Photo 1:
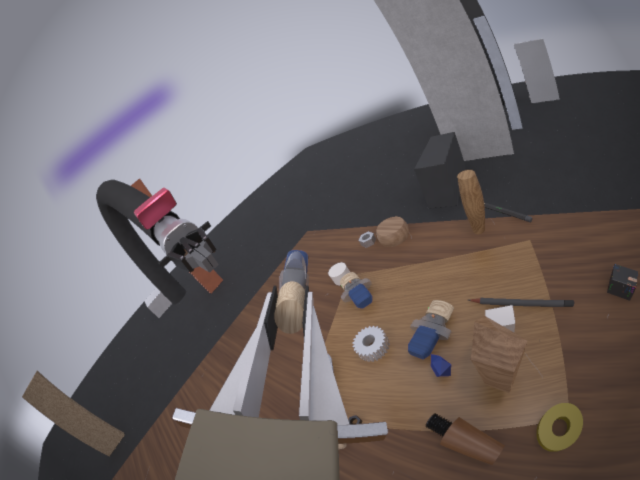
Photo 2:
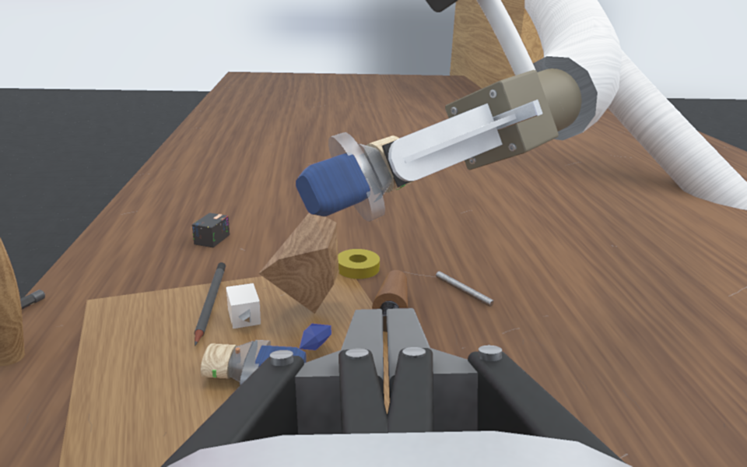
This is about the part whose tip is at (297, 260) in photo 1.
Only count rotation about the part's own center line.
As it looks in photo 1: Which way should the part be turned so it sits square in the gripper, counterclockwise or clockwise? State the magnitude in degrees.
counterclockwise, 8°
